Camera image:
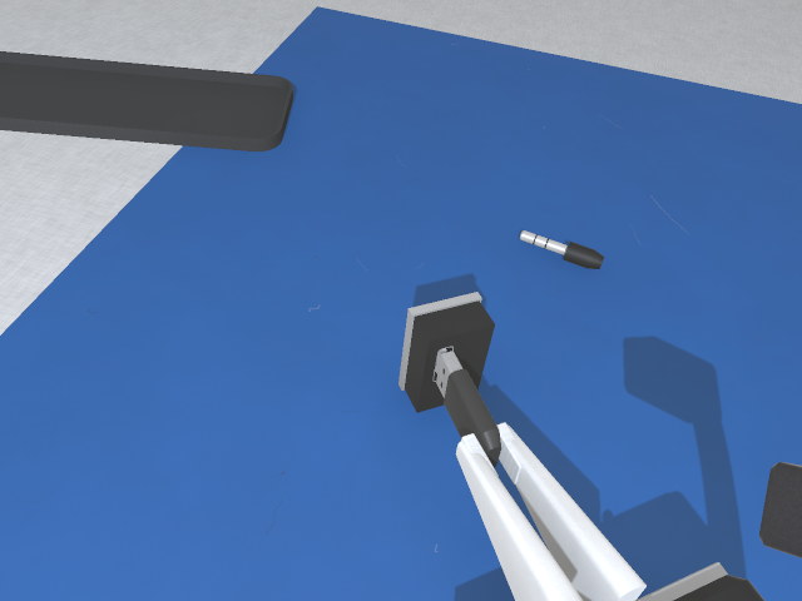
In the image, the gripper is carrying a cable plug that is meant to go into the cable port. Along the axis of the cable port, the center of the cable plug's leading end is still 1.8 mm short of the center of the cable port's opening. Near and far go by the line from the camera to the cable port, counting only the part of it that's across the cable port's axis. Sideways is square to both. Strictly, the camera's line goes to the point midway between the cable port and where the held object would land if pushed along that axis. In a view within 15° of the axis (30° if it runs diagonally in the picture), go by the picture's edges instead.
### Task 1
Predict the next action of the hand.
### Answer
Tilt the cable plug's rear end 2° to the right, pivoting on its tip. Then slide it straight in.
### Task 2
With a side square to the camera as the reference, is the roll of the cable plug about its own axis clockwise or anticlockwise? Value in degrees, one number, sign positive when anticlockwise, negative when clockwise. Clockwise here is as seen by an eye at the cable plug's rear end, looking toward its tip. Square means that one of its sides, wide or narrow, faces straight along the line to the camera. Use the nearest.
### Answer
-22
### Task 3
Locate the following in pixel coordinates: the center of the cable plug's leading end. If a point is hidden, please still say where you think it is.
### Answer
(444, 367)
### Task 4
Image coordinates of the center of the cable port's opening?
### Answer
(443, 364)
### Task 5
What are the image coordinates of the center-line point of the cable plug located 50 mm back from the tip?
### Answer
(492, 458)
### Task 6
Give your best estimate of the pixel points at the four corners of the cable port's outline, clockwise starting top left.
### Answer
(439, 350), (453, 346), (446, 377), (433, 381)
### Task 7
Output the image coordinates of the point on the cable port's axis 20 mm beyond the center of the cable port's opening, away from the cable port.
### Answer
(462, 397)
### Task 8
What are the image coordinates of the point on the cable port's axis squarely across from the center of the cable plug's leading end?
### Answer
(444, 367)
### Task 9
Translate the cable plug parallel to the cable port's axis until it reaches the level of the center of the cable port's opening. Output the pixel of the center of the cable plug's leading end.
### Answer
(443, 364)
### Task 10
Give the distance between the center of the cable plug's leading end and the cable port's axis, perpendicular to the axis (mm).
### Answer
0.1 mm
